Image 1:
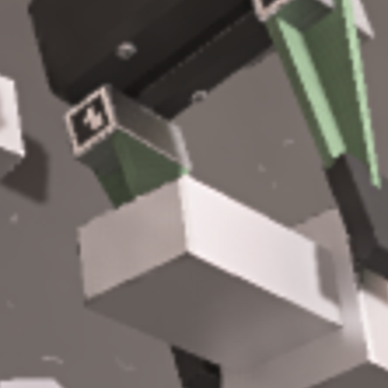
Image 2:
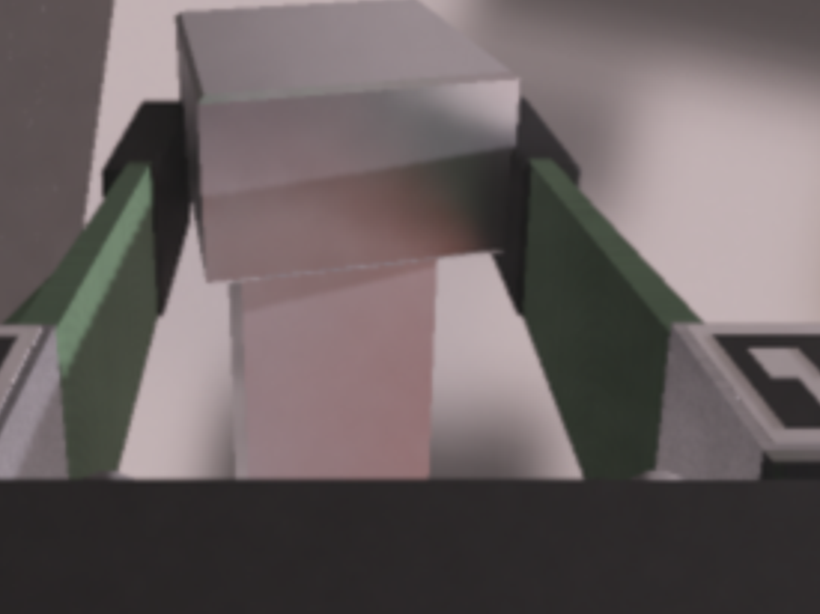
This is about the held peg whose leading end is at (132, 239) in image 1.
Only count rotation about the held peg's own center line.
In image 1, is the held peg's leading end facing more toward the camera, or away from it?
Toward
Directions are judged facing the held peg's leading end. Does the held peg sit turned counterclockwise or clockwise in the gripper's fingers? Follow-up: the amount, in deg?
12 degrees clockwise
